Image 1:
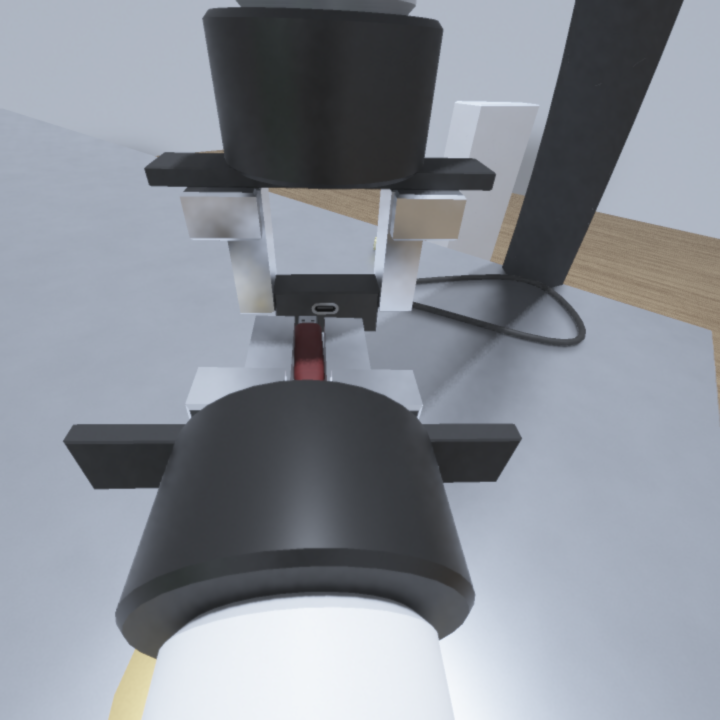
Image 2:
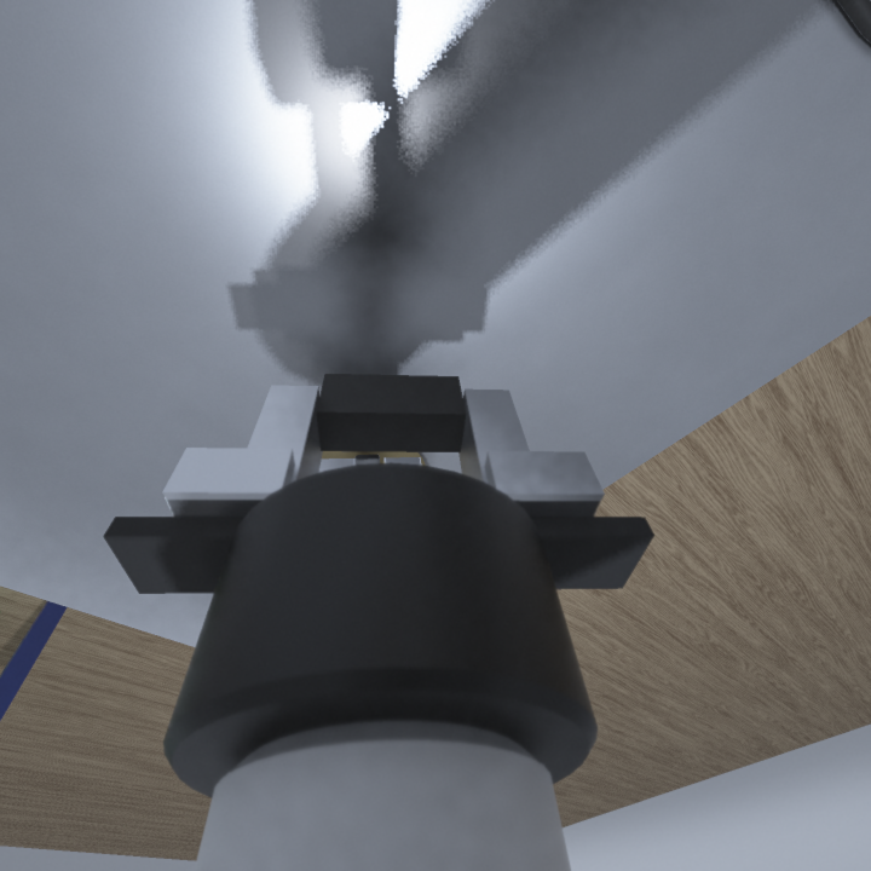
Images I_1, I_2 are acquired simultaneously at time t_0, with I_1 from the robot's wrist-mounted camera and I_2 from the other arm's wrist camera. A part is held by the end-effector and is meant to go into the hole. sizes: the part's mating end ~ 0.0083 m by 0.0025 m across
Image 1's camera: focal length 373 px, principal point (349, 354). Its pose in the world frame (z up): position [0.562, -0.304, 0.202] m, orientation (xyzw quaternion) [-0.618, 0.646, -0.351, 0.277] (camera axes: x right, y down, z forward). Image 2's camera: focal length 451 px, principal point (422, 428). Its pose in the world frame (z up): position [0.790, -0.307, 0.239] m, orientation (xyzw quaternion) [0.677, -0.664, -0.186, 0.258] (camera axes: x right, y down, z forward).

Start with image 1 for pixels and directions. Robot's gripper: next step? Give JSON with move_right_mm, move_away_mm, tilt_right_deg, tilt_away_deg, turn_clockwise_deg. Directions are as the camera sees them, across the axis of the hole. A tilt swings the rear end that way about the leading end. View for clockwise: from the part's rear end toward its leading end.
{"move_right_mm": 7.2, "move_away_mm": 0.6, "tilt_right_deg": -1, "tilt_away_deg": -3, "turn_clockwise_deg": -3}
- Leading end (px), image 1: (307, 318)
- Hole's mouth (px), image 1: (325, 308)
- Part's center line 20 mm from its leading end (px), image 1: (308, 351)
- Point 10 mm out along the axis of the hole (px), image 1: (325, 322)
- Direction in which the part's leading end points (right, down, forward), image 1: [-0.10, -0.67, 0.73]
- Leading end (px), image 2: (367, 456)
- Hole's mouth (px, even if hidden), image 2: (388, 437)
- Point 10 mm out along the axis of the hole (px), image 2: (388, 460)
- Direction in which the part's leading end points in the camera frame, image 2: [0.03, -0.75, -0.66]
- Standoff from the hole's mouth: 7.8 mm
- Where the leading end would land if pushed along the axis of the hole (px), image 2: (366, 438)
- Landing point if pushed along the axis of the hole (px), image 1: (307, 307)
